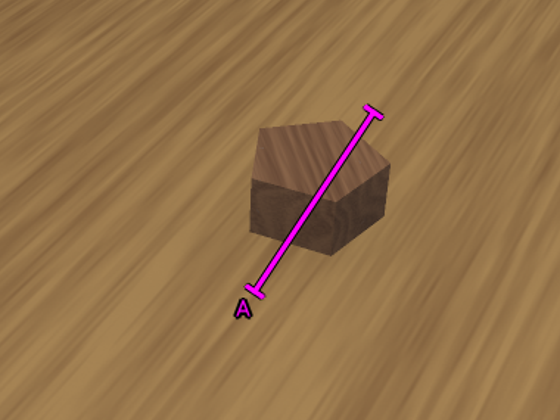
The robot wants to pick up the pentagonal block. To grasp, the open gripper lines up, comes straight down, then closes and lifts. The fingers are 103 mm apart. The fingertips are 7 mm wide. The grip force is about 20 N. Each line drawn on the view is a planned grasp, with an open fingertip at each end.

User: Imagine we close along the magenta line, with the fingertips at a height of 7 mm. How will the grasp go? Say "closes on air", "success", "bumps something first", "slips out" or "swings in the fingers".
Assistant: success
